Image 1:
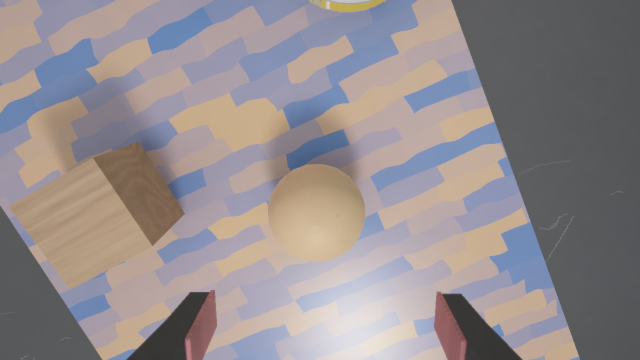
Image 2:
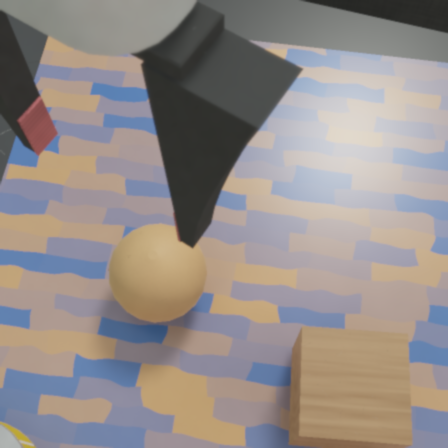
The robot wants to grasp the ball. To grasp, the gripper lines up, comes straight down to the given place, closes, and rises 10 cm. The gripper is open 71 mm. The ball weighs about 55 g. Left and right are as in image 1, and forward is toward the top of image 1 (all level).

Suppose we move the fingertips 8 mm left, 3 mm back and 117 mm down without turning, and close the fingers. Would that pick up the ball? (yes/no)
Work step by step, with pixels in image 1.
Open fingertips: (252, 207) and (372, 208)
Their height above the table: 21 mm
Way in: clear.
The fingers overlap it by 34 mm from their tips.
Width at the pads: 55 mm
Once gripped, the pads press on it head-on.
Weight: about 55 g
Center of mass: (316, 212), 1 mm horizontally from the middle of where it's gripped
The pads can hold that.
Answer: yes

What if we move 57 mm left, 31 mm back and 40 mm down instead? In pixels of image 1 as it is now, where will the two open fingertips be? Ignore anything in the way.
(113, 322) and (275, 324)

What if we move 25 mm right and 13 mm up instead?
(290, 332) and (533, 334)
